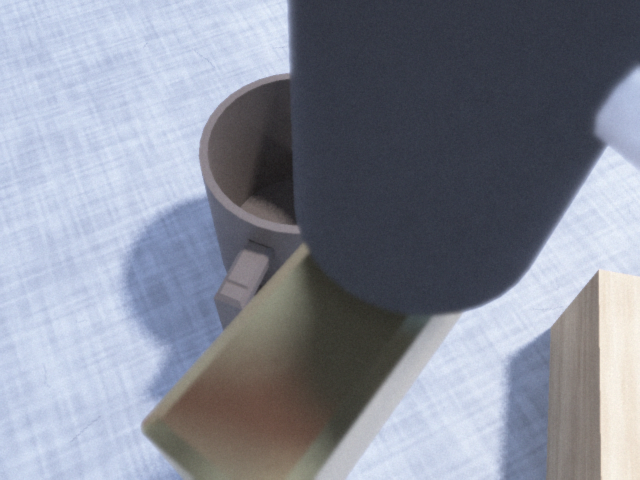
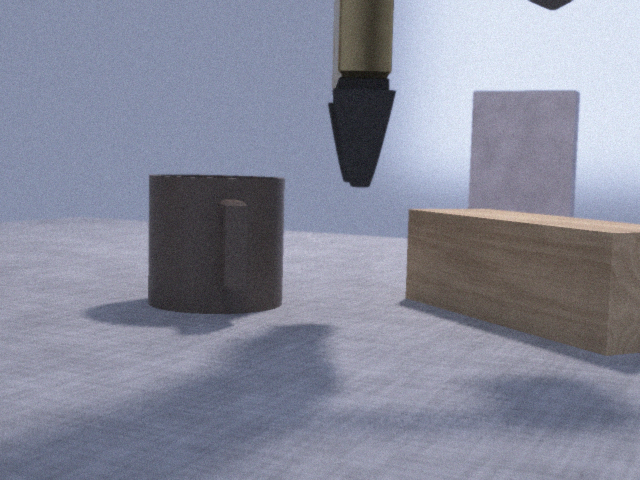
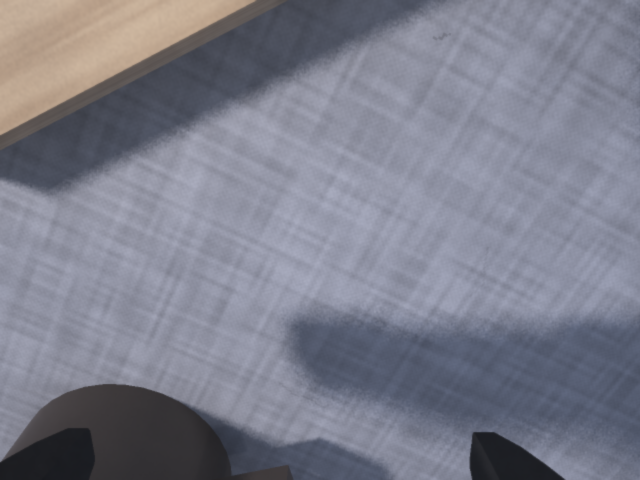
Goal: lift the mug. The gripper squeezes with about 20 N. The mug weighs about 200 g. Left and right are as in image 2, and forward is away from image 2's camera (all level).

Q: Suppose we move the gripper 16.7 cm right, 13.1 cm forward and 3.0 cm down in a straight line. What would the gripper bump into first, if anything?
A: The block
